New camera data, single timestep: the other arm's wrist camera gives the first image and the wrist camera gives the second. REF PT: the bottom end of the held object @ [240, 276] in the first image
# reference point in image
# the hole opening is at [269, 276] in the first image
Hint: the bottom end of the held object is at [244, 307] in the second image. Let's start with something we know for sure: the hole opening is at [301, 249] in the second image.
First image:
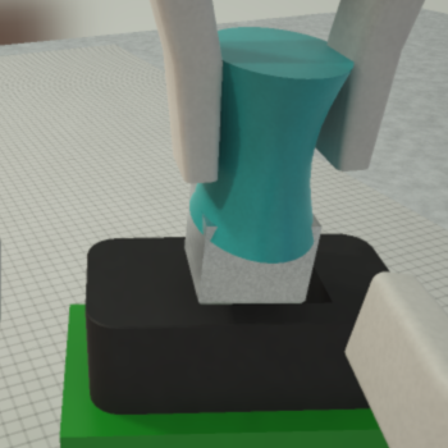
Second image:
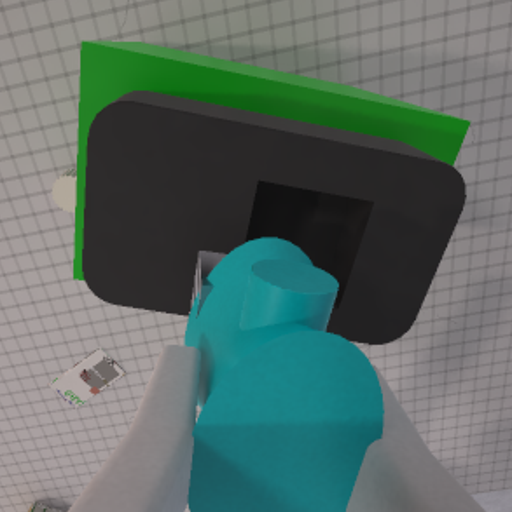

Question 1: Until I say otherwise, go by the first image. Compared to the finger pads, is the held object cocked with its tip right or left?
left

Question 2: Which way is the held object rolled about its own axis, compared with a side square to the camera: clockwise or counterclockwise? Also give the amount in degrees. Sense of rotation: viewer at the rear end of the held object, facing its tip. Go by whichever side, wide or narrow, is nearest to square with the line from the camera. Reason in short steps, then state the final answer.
Across its tip, its midline runs from [193, 276] to [287, 276]
Square to the camera, that would run from [193, 269] to [288, 283]
So it's rolled about 16° counterclockwise
Answer: counterclockwise, 16°

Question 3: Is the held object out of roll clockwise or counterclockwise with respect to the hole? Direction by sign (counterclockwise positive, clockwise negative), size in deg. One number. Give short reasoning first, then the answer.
Across its tip, its midline runs from [193, 276] to [287, 276]
Matched to the hole, that would run from [192, 276] to [287, 276]
So it's rolled about 1° counterclockwise
Answer: 1

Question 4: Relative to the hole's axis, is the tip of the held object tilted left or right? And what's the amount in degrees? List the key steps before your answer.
Tip at [240, 276]
30 mm back along its center line: [261, 139]
If it were straight, that would be at [255, 139]
The difference has a component of 5.8 px right
At about 5.52 px/mm, that's 5.8 / 5.52 = 1.1 mm
Its rear end leans asin(1.1 / 30) = 2° that way, so its tip points left
Answer: left, 2°

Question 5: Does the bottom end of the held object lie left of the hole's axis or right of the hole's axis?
left

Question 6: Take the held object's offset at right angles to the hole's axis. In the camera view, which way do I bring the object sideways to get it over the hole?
To the right

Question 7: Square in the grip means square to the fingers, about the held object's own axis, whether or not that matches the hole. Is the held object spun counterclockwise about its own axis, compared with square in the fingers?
no

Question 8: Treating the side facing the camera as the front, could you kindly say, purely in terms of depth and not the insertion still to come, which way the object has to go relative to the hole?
Toward the back

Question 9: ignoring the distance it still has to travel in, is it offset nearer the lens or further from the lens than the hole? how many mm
nearer the lens, 13.3 mm
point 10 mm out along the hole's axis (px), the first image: [275, 238]
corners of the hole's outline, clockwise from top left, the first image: [214, 252], [305, 250], [333, 302], [229, 305]
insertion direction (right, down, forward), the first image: [0.01, 0.83, 0.56]
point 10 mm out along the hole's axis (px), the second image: [309, 267]
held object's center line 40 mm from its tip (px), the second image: [274, 434]
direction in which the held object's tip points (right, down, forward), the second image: [-0.05, -0.55, 0.83]
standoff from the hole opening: 7.3 mm
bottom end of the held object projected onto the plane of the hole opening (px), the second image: [242, 293]
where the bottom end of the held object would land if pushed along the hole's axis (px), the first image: [237, 304]

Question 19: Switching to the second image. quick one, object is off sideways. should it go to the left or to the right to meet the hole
to the right

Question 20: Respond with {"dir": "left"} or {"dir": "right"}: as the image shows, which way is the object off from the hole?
{"dir": "left"}

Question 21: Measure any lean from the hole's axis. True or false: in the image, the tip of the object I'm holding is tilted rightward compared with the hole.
False

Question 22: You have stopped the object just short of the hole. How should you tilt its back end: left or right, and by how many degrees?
Left, 2°
